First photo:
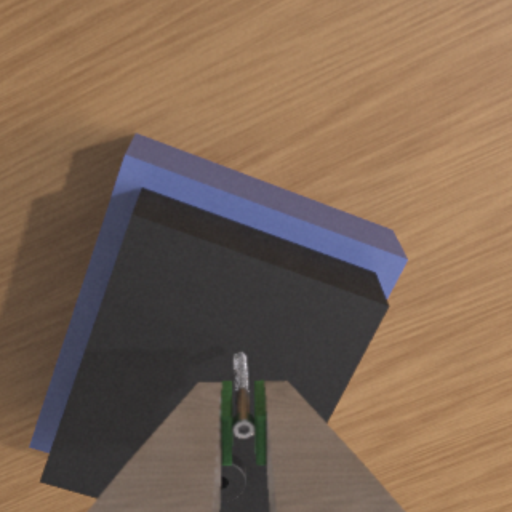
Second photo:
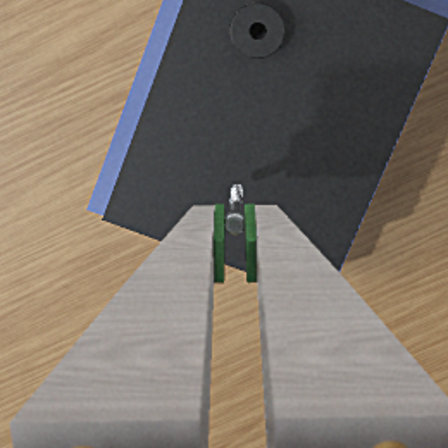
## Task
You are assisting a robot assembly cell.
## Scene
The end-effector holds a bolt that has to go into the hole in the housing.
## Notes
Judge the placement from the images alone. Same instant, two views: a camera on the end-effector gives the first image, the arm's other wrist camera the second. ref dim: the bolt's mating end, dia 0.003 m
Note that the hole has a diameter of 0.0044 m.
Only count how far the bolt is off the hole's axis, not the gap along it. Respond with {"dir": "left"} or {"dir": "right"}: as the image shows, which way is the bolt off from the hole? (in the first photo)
{"dir": "right"}
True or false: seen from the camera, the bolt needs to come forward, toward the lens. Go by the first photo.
False
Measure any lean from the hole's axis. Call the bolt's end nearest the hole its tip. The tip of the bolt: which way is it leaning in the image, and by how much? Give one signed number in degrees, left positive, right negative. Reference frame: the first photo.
2°
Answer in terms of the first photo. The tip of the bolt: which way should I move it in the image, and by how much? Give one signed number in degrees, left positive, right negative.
-2°
